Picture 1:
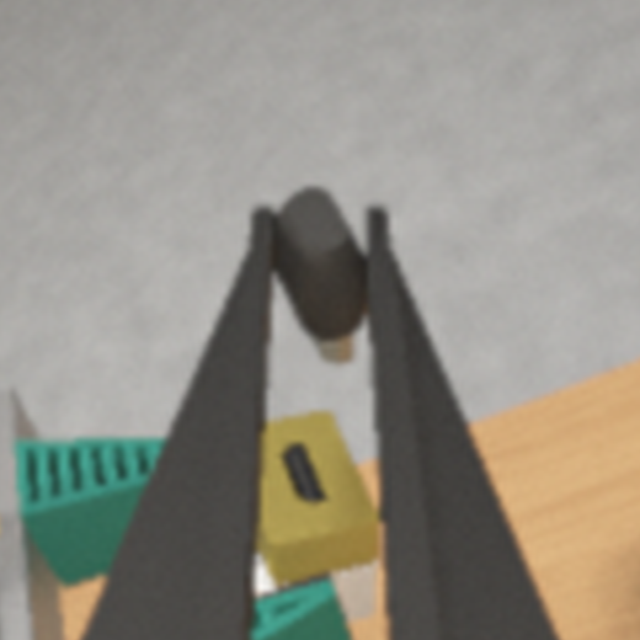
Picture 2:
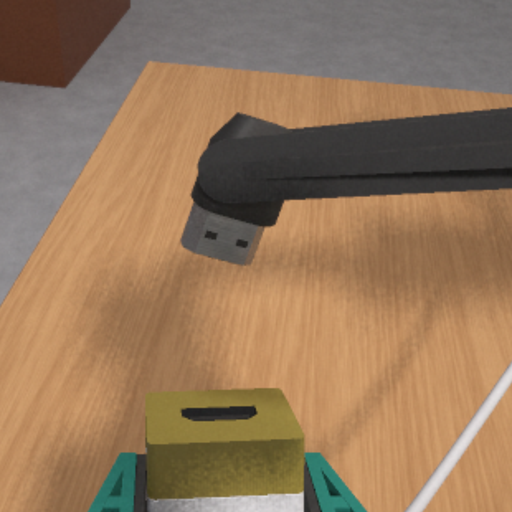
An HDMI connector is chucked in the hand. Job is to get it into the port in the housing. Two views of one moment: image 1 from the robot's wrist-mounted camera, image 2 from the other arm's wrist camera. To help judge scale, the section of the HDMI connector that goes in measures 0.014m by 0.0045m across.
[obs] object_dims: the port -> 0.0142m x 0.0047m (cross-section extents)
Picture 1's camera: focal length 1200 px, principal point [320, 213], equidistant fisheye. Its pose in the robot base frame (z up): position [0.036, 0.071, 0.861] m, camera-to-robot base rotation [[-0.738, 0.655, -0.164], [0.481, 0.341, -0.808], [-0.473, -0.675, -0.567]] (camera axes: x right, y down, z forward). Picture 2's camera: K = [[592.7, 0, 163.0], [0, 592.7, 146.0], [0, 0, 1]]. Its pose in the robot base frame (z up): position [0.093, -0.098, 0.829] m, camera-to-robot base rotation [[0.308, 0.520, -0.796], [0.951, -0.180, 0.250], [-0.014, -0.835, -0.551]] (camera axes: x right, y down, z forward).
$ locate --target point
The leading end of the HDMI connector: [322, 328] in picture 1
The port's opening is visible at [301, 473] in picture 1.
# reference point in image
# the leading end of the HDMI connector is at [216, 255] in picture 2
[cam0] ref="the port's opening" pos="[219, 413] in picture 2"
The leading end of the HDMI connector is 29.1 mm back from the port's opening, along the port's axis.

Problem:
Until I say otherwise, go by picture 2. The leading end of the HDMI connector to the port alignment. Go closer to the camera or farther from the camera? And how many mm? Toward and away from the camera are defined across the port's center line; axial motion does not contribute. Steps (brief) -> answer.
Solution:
Picture 2: tip at [216, 255], port at [219, 413]
Picture 1: tip at [322, 328], port at [301, 473]
Let g be the gap along the axis, d the offset away from picture 2's camera, and s the offset to the right in picture 2
s ≈ -0.5 mm
In picture 2 it looks 27.2 mm out along the axis: 0.88 g + 0.48 d = 27.2
In picture 1 it looks 3.5 mm across the axis (right is positive): 0.99 d + 0.12 s = 3.5
Solving: g = 28.9 mm, d = 3.6 mm
Answer: 3.6 mm closer
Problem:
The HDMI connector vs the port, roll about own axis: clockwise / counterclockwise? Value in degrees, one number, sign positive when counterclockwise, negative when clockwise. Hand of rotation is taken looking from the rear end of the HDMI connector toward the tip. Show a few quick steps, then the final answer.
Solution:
Across its tip, its midline runs from [181, 246] to [250, 264]
Matched to the port, that would run from [181, 245] to [251, 266]
So it's rolled about 6° counterclockwise
Answer: 6
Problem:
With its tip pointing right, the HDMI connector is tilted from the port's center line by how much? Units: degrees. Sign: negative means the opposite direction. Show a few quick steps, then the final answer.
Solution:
Tip at [216, 255]
20 mm back along its center line: [252, 156]
If it were straight, that would be at [215, 150]
The difference has a component of 35.9 px right
At about 5.46 px/mm, that's 35.9 / 5.46 = 6.6 mm
Its rear end leans asin(6.6 / 20) = 19° that way, so its tip points left
Answer: -19
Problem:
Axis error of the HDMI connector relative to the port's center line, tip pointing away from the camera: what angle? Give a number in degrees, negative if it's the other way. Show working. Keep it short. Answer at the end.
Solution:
If it were straight, the HDMI connector would be seen about 75° from end-on
It's seen about 72° from end-on
Its rear end leans 75 - 72 = 3° closer to the camera, so its tip points farther from the camera
Answer: 3
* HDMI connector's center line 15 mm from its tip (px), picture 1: [320, 269]
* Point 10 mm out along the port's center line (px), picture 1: [300, 428]
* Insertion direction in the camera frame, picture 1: [0.00, 0.84, 0.54]
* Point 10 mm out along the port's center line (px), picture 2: [219, 361]
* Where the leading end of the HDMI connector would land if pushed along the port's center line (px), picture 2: [216, 403]
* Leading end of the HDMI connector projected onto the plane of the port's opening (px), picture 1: [323, 468]
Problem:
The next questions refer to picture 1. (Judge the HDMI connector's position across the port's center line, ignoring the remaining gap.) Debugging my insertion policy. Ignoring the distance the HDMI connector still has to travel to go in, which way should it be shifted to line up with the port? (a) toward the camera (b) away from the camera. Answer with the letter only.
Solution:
a
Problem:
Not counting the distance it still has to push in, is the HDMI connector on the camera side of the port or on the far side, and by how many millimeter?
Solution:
On the far side, 1.0 mm.
